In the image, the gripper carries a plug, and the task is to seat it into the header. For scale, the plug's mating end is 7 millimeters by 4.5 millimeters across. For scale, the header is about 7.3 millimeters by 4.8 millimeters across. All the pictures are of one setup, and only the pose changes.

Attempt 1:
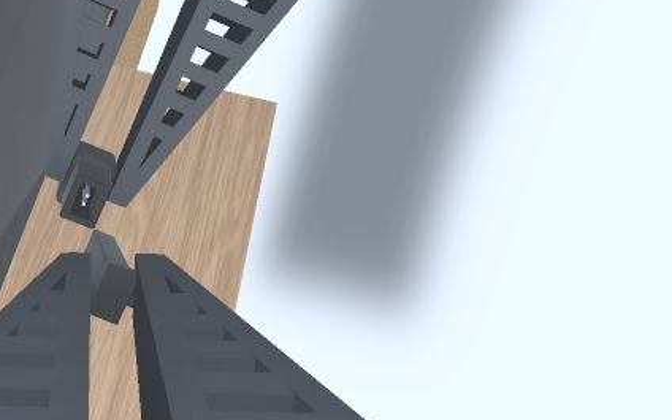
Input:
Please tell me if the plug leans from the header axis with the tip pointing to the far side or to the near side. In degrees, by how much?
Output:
9° to the far side
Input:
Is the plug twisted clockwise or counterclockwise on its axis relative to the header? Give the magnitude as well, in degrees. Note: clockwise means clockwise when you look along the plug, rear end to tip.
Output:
1° clockwise
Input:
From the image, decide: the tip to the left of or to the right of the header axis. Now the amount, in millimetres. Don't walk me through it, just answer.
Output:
3 mm right
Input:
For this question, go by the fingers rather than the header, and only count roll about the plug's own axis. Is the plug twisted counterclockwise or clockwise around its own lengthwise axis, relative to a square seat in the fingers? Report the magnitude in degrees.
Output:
22° clockwise
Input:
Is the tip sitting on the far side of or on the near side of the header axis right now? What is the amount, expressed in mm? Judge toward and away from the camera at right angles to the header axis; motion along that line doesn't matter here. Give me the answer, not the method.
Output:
5 mm to the far side
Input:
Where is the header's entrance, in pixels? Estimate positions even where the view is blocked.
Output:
(85, 202)

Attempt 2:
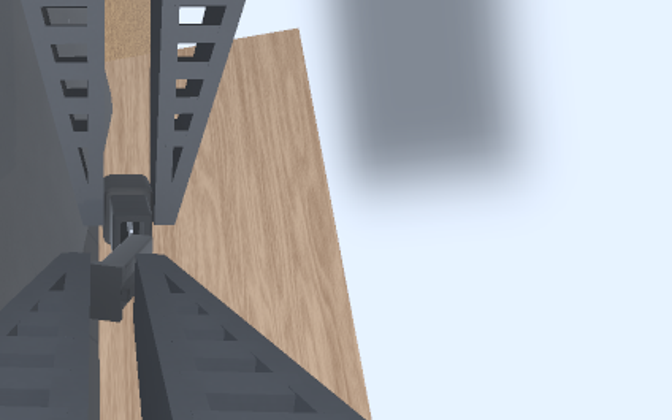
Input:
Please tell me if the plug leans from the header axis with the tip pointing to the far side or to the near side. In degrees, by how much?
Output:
13° to the far side
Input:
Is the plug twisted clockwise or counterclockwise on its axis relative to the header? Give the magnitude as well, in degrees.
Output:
1° clockwise
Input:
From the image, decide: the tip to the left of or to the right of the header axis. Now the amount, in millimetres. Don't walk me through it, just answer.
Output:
1 mm right
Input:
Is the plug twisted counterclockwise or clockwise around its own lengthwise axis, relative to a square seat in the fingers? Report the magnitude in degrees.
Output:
1° clockwise
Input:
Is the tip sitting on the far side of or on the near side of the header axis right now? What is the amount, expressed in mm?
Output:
0 mm
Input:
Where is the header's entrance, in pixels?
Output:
(132, 238)

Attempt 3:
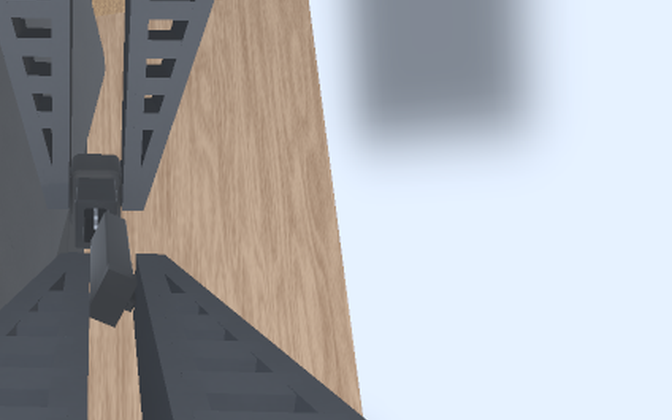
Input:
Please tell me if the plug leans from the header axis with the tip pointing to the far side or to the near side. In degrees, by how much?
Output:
4° to the far side
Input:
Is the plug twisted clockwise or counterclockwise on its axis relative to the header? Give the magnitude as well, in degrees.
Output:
23° clockwise
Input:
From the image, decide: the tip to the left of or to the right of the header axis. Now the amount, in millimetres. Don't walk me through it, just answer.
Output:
2 mm right
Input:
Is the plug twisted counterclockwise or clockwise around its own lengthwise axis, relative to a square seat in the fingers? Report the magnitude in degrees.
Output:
23° clockwise
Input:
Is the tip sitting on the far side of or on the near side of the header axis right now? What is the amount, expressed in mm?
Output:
0 mm
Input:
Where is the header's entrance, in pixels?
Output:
(95, 225)
